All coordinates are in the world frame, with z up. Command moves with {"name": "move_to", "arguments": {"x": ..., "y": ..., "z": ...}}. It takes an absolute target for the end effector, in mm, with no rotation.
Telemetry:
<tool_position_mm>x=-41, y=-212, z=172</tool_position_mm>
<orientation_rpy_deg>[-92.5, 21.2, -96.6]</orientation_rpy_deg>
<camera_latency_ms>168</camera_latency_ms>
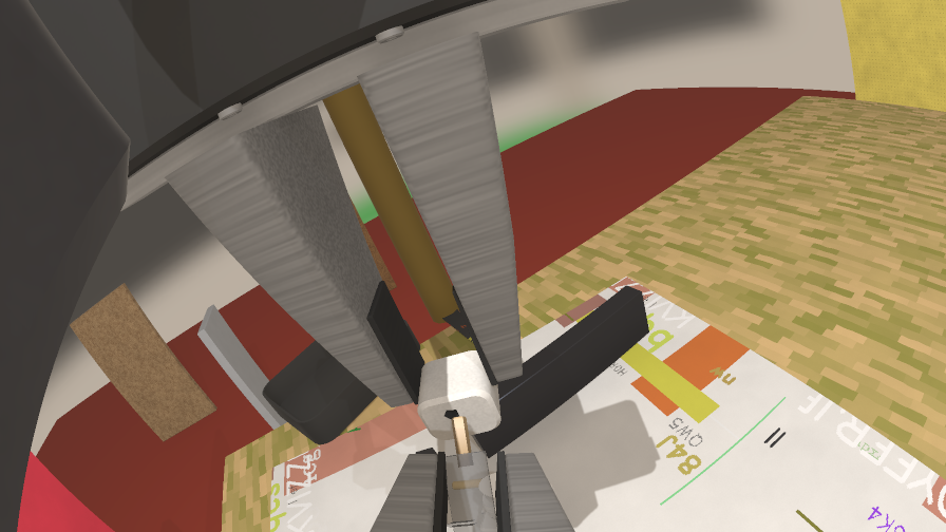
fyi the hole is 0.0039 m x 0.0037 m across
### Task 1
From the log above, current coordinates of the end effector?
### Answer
x=-41, y=-212, z=172
